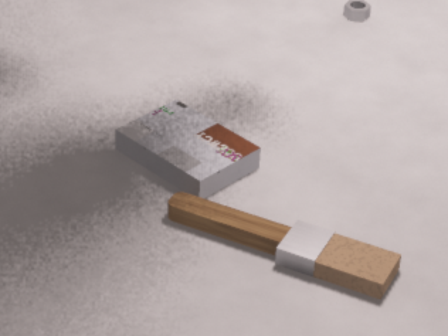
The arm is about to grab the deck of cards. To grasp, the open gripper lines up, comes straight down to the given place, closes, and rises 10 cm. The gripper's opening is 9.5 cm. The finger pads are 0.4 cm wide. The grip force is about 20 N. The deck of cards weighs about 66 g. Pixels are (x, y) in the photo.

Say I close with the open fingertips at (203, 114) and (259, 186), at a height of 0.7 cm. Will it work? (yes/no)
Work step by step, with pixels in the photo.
Way in: clear.
The fingers overlap it by 1.0 cm from their tips.
They meet a corner or a slope.
That's too steep for friction to hold.
Answer: no
